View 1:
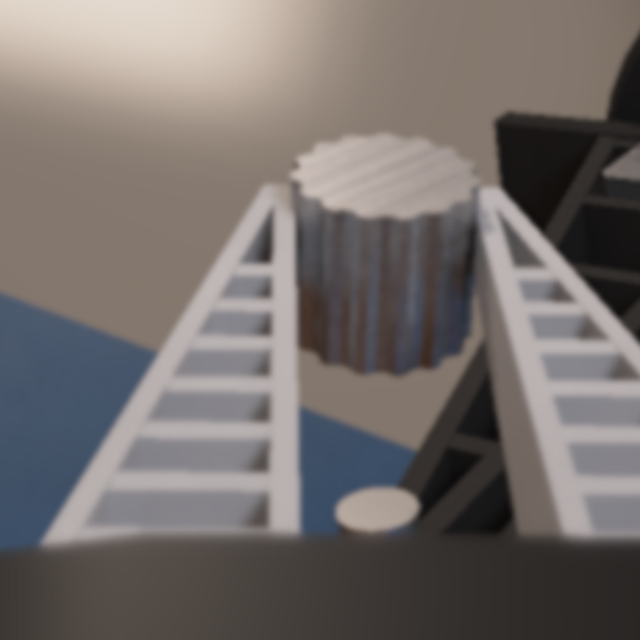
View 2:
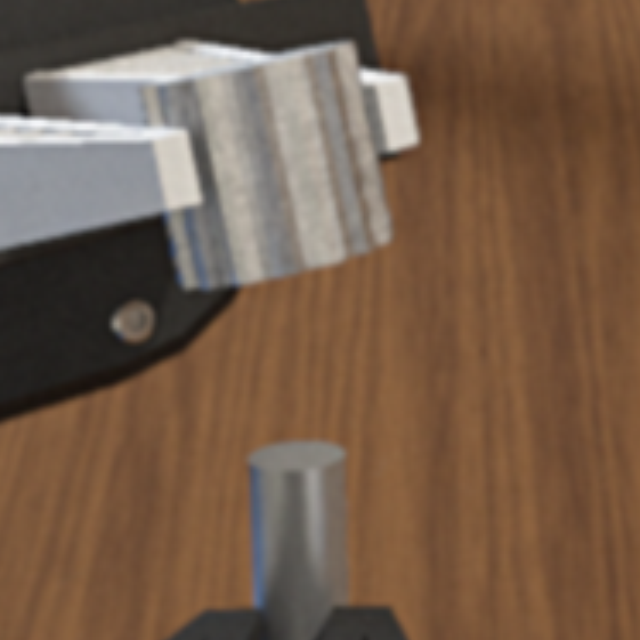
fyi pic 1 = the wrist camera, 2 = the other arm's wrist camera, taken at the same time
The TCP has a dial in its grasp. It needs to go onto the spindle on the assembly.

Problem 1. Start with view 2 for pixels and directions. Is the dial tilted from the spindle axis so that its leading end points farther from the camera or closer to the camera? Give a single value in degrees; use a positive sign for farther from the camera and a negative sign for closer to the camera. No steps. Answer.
-3.9
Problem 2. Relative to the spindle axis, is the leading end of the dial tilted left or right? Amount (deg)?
10.0° right
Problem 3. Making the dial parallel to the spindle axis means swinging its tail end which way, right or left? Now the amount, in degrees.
10.0° right
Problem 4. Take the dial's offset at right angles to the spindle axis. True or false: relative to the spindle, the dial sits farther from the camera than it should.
False
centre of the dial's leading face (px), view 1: (379, 325)
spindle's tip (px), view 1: (377, 508)
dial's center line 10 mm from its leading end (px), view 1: (383, 230)
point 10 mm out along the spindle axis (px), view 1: (366, 410)
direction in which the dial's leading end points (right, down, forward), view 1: [-0.02, 0.94, 0.34]
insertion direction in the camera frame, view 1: [0.10, 0.97, 0.20]
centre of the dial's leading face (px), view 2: (288, 259)
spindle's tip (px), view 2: (296, 455)
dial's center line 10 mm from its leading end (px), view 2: (261, 135)
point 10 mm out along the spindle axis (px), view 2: (293, 333)
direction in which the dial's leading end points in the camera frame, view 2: [0.20, 0.98, 0.01]
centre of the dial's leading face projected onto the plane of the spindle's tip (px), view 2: (294, 470)
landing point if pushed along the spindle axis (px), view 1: (396, 489)
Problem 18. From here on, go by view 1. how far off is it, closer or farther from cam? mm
farther, 3 mm
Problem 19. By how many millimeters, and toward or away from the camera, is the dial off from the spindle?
3 mm away from the camera.
